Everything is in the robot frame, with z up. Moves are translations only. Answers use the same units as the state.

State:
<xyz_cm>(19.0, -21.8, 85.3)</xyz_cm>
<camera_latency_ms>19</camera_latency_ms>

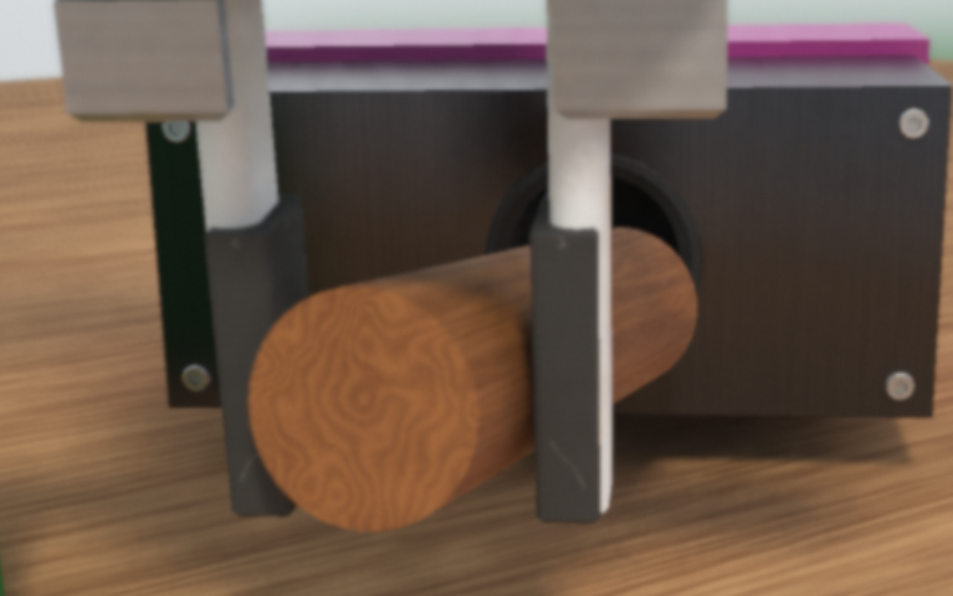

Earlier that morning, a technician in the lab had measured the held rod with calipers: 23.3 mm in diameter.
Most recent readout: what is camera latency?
19 ms

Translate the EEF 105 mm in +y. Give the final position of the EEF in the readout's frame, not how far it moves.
(19.0, -11.3, 85.3)
